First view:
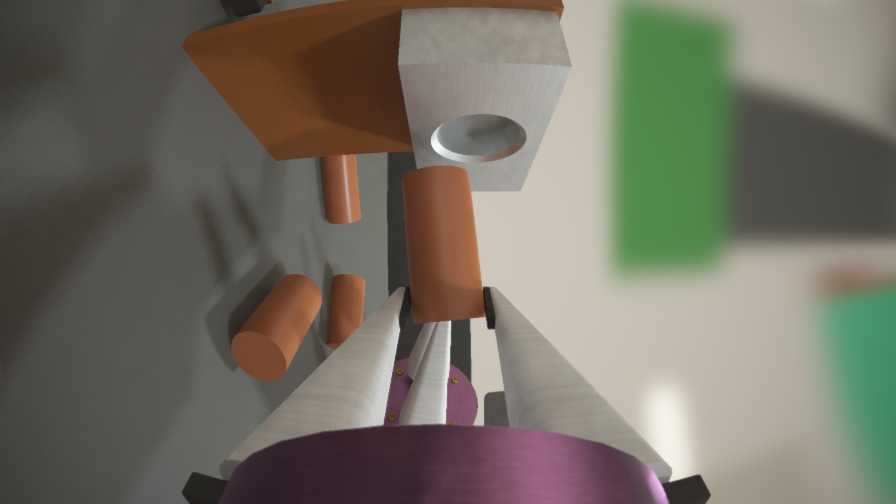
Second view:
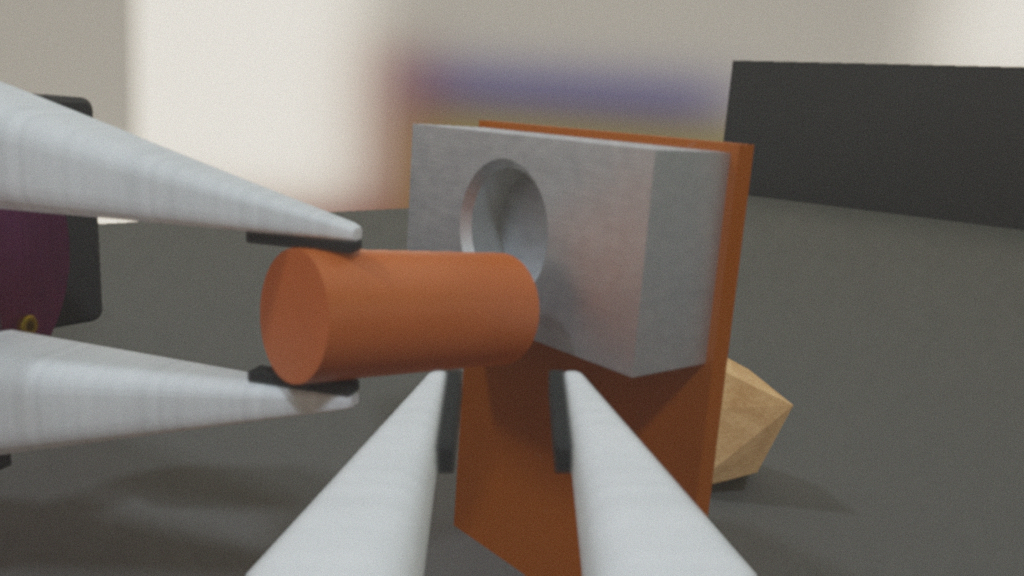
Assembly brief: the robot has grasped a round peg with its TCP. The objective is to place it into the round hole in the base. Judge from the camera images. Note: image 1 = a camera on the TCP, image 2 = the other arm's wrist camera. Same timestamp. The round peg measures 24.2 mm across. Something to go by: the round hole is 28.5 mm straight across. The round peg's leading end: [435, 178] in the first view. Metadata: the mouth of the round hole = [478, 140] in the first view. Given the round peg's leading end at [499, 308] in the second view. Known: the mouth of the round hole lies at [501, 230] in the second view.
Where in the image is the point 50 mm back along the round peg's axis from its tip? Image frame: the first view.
[449, 320]
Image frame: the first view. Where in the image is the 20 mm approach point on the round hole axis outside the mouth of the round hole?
[482, 194]
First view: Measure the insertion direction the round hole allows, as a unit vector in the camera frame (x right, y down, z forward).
[-0.02, -0.97, 0.25]
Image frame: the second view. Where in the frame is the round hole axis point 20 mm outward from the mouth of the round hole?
[428, 232]
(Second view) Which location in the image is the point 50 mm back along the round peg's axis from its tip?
[293, 316]
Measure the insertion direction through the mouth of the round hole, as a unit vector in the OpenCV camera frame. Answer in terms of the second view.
[0.78, -0.07, 0.63]
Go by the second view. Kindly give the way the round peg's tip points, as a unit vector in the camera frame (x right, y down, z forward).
[0.73, -0.01, 0.69]
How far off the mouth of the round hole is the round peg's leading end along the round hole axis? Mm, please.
8.5 mm
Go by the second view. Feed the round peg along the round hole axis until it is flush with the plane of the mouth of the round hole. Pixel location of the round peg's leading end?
[529, 305]
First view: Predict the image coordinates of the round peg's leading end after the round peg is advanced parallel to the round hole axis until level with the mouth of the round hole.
[435, 158]
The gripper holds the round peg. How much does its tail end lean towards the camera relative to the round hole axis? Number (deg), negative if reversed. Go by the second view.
5
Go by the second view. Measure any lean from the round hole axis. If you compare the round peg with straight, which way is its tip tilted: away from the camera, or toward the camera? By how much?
Away from the camera, 5 degrees
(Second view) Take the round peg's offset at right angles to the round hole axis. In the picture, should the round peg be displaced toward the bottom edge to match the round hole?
No
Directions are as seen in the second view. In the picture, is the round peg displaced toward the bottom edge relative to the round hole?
Yes
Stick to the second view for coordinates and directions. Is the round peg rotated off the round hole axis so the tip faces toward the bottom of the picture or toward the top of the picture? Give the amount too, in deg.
Down, 3 degrees
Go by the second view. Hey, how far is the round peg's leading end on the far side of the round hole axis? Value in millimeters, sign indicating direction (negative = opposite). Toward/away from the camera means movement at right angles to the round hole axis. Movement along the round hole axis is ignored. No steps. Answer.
-8.2
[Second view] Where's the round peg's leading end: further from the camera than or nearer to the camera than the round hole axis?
Nearer
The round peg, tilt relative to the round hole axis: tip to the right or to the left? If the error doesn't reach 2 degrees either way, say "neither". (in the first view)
Left
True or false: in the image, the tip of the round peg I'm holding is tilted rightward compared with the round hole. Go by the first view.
False
